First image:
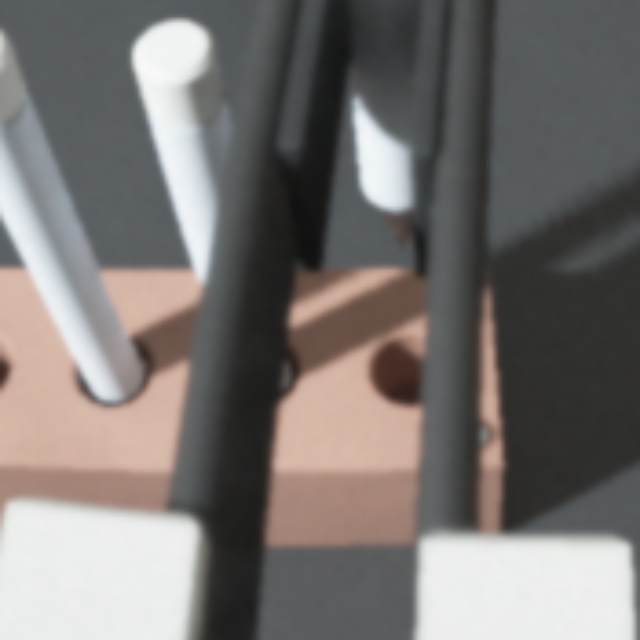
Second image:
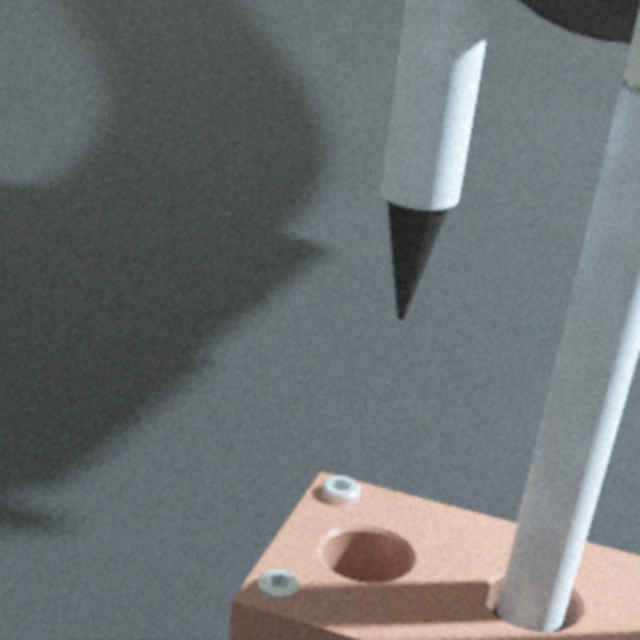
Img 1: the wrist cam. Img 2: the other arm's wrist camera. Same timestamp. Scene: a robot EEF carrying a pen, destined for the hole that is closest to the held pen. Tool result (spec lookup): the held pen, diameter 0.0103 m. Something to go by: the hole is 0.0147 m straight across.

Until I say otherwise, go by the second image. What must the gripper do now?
It's lined up and straight, so slide it straight in.
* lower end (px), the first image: x=403, y=246
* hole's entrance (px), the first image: x=411, y=368
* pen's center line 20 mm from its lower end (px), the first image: x=398, y=169
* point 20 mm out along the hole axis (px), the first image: x=407, y=314
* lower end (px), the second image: x=400, y=318
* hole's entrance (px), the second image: x=366, y=552
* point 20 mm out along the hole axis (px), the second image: x=382, y=447
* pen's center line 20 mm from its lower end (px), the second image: x=422, y=178
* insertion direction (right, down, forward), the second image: [-0.06, 0.78, 0.62]
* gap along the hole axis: 41.3 mm
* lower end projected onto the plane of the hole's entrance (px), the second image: x=365, y=552
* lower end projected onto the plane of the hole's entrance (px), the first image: x=412, y=368
